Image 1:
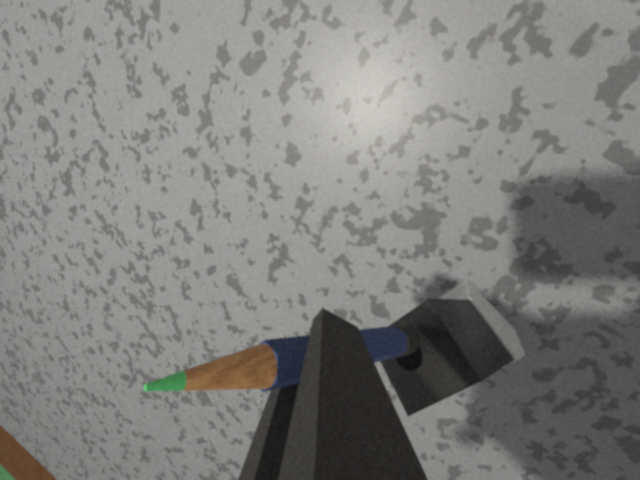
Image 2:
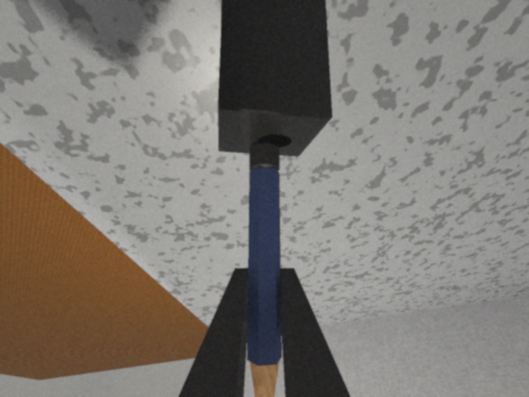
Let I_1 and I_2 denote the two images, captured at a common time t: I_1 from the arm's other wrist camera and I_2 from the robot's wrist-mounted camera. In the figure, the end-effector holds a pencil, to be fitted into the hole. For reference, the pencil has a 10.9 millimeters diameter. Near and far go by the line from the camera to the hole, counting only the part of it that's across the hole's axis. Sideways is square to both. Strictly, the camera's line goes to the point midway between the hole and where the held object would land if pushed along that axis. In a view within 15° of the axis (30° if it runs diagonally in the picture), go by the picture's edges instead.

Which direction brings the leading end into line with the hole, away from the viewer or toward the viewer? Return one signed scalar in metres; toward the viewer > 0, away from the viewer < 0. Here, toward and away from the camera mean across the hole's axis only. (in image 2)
0.0043
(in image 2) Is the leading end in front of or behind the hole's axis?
Behind
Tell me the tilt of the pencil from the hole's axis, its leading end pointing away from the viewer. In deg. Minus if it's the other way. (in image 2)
0
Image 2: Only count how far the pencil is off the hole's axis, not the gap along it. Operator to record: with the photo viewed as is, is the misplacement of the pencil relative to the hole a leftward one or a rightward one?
Leftward
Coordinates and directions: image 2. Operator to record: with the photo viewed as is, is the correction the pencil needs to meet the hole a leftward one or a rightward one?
Rightward
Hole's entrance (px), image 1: (407, 354)
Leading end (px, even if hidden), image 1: (406, 339)
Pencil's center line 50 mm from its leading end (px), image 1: (320, 355)
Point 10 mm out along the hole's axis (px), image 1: (395, 357)
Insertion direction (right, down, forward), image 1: [0.66, 0.15, 0.73]
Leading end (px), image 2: (264, 147)
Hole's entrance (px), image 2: (274, 141)
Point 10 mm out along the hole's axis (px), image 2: (274, 169)
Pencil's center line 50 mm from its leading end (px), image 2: (264, 293)
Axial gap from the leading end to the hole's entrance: 0.0002 m
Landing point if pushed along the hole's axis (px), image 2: (264, 146)
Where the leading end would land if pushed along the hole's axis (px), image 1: (406, 339)
